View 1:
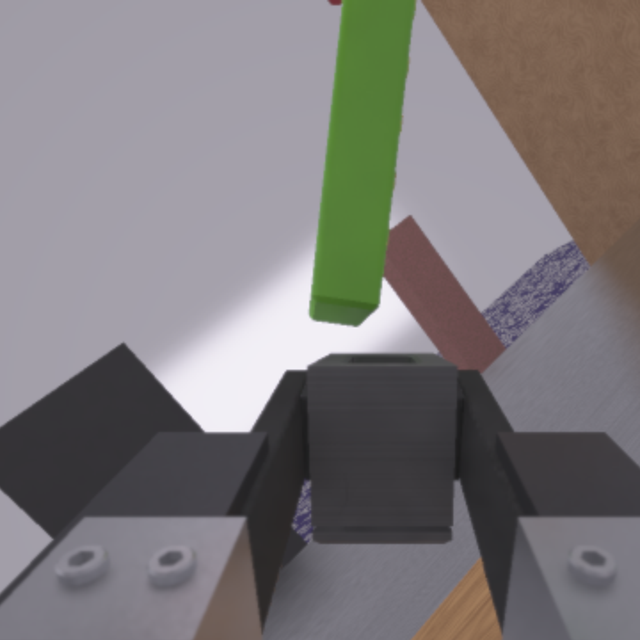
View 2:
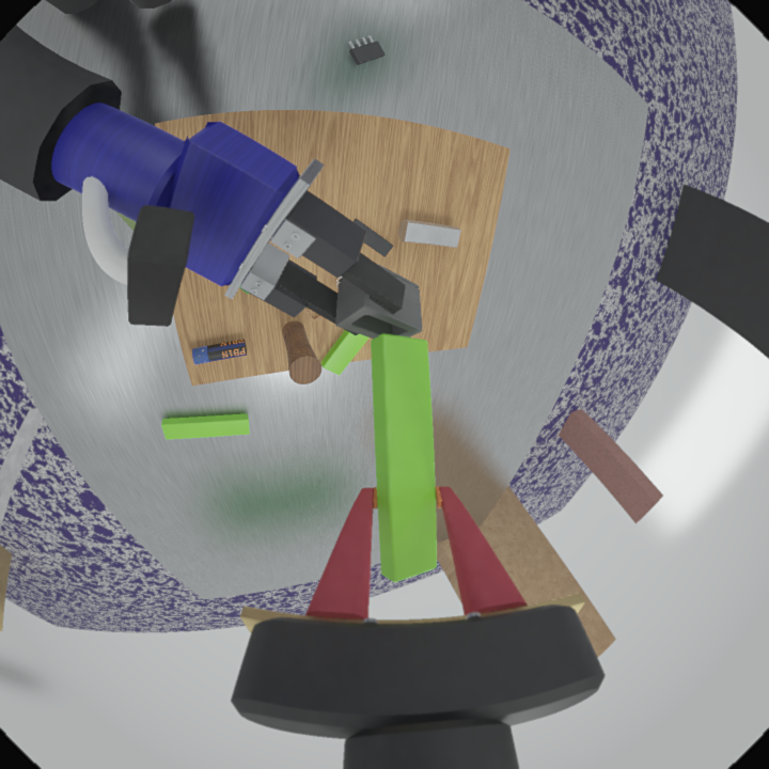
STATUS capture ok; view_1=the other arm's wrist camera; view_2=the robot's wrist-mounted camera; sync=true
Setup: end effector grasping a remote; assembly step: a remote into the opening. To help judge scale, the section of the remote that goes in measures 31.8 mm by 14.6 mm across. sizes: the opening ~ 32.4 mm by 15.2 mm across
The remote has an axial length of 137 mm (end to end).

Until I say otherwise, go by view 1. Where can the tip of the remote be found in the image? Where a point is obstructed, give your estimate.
[339, 316]
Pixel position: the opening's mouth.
[382, 357]
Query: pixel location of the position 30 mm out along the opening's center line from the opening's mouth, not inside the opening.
[382, 218]
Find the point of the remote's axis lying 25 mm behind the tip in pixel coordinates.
[351, 209]
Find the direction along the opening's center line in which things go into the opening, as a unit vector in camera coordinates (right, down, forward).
[0.00, 0.98, 0.19]
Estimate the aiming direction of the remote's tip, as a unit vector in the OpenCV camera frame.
[-0.12, 0.99, 0.05]
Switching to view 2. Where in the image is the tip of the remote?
[399, 339]
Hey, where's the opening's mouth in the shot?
[379, 328]
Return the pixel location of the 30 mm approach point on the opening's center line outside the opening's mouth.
[380, 375]
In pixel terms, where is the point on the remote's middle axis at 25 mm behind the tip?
[401, 382]
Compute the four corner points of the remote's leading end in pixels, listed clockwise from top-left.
[371, 339], [383, 333], [425, 339], [413, 344]
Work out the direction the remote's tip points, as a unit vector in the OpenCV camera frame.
[-0.04, -0.99, 0.13]
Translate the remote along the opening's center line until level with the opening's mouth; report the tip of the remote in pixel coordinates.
[398, 325]
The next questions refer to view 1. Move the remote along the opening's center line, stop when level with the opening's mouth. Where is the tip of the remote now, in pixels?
[340, 356]
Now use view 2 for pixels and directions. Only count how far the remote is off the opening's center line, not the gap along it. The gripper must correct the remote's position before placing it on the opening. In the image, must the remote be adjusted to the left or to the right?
To the left
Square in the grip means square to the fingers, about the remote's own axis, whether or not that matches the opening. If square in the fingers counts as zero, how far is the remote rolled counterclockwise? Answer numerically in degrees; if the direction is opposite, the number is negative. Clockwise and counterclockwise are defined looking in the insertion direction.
-32
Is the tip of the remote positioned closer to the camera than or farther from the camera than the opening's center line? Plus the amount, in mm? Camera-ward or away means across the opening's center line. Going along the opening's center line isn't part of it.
3.4 mm closer
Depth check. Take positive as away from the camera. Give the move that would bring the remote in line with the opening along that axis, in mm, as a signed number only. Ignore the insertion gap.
+3.4
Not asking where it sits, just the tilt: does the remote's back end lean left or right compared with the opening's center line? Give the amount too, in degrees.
1 degree right
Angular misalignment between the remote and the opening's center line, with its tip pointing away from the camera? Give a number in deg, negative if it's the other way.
-10
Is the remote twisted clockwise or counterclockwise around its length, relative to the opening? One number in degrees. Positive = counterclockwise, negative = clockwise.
+9
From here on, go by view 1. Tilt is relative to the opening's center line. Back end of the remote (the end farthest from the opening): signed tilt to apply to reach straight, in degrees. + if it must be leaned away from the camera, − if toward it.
-8°
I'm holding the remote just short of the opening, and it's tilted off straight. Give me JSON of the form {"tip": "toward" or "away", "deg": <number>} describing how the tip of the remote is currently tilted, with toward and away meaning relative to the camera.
{"tip": "toward", "deg": 8}
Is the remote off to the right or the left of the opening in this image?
The left
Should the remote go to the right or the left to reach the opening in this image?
The right
